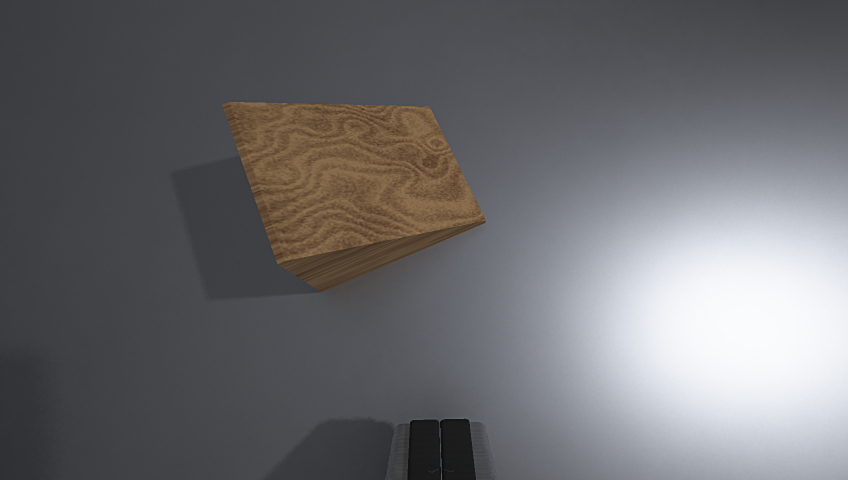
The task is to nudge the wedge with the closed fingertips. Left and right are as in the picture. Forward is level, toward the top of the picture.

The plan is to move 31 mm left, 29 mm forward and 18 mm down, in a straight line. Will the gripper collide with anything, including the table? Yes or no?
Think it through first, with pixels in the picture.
Path of the gripper's tip: (440, 444) to (339, 333)
Height above the table: 29 mm to 11 mm
Nothing is in the way.
Answer: No

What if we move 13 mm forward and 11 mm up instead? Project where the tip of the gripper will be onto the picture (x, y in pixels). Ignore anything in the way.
(440, 394)

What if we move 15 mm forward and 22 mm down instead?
(439, 380)

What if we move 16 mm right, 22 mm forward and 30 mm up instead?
(518, 350)

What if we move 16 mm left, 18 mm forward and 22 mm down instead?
(387, 370)

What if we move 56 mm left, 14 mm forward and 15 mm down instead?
(249, 383)
